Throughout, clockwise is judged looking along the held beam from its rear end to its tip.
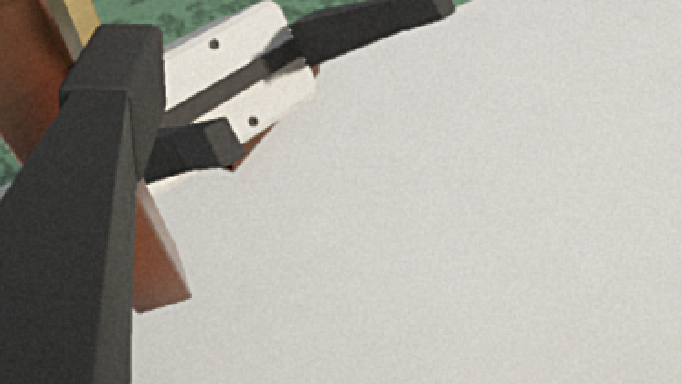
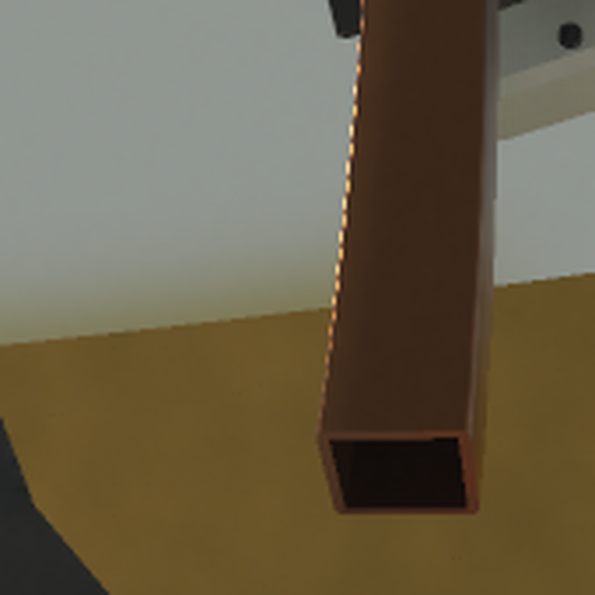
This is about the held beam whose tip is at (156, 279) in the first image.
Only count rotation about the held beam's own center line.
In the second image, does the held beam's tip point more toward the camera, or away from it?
toward
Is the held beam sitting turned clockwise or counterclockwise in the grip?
counterclockwise
